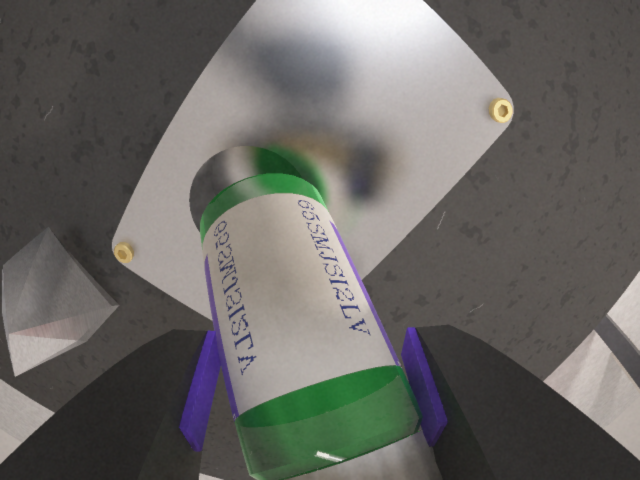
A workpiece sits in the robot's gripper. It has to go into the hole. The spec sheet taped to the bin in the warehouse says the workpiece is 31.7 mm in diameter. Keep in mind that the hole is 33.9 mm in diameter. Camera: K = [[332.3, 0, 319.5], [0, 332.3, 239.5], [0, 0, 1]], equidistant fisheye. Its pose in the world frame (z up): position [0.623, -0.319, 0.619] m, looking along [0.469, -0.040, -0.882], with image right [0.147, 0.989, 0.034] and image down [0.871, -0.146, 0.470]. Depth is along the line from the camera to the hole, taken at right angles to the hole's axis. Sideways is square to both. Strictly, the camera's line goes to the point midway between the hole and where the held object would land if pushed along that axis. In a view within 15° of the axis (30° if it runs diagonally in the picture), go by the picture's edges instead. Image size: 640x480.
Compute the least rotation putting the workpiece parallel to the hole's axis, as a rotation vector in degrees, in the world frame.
[14, -25, 0]

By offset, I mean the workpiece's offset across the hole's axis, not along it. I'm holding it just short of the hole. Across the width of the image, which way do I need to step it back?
To the left.

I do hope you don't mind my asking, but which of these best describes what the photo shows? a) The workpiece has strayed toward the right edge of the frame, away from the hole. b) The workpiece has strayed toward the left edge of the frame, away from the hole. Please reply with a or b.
a

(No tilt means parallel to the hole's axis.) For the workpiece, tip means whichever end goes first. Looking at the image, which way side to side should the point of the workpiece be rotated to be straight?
Right

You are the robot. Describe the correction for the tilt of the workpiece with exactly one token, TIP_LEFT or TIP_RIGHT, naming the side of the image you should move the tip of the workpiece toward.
TIP_RIGHT

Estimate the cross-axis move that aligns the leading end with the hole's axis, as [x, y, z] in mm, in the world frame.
[-1.2, -4.5, 0.0]

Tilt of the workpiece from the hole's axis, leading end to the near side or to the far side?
Near side

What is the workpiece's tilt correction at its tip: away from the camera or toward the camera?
The tip needs 15° away from the camera.

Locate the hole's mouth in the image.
[248, 207]

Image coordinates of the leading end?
[261, 218]

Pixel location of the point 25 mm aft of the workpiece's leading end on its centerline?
[287, 303]

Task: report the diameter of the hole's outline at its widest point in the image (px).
122

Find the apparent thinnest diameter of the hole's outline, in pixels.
112

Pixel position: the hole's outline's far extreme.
[231, 256]

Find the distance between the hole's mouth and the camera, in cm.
9.1 cm

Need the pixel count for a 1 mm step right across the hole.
3.6

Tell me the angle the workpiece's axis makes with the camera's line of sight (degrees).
47

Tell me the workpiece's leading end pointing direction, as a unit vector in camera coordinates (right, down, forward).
[-0.32, -0.74, 0.59]

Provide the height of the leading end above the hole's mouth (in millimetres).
7

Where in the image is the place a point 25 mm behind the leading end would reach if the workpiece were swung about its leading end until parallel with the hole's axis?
[245, 273]

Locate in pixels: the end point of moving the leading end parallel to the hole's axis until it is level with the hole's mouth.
[264, 208]

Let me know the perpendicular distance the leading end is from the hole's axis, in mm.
5
